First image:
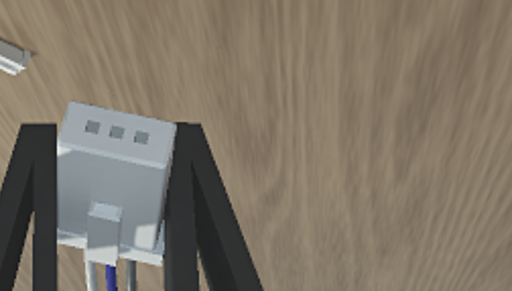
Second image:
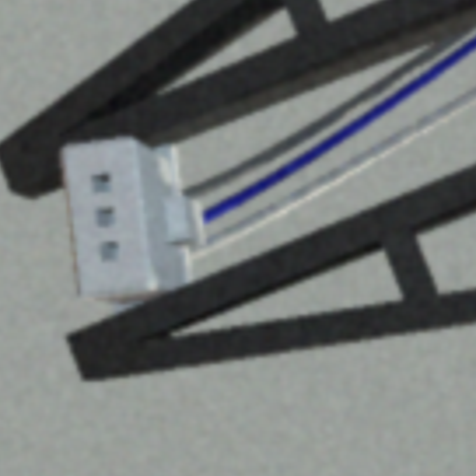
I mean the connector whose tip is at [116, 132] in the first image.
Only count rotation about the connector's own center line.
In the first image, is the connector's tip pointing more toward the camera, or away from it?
toward
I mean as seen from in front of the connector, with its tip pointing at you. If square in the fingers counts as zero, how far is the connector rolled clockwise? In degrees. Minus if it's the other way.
14
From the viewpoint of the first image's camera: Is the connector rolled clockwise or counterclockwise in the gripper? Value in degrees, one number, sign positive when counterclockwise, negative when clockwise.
-14
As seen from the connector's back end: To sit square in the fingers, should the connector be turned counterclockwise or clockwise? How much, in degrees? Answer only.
14° clockwise
